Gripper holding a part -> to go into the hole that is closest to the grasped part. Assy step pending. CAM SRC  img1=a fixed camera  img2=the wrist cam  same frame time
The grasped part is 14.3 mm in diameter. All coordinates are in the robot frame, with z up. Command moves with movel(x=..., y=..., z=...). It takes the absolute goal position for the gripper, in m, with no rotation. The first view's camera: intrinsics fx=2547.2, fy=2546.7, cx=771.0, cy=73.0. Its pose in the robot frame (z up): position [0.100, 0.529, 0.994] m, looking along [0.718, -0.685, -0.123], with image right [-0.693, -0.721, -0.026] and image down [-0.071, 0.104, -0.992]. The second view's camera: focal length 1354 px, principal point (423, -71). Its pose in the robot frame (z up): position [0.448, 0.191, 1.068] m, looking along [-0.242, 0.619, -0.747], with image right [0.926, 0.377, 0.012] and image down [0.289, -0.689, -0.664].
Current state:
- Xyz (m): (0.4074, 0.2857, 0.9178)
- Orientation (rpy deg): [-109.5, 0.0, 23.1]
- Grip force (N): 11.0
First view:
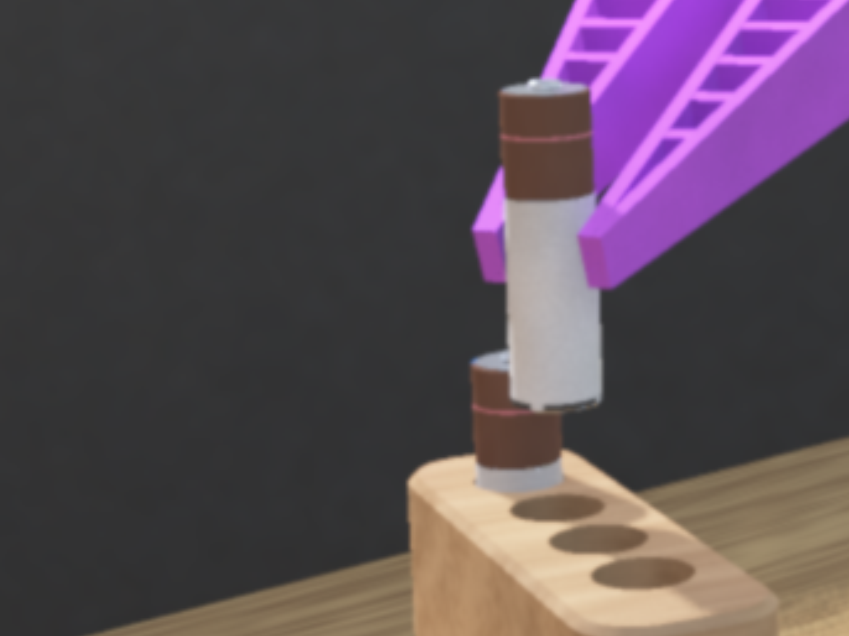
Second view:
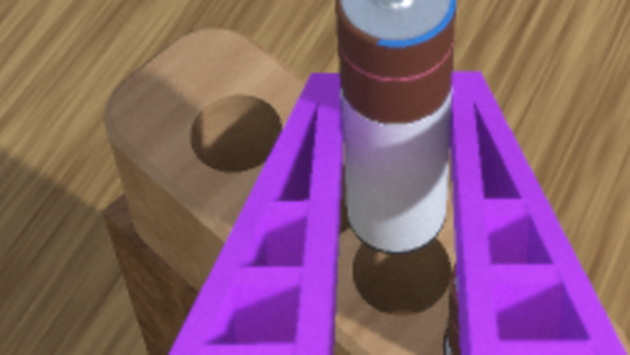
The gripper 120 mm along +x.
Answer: movel(x=0.5274, y=0.2857, z=0.9178)
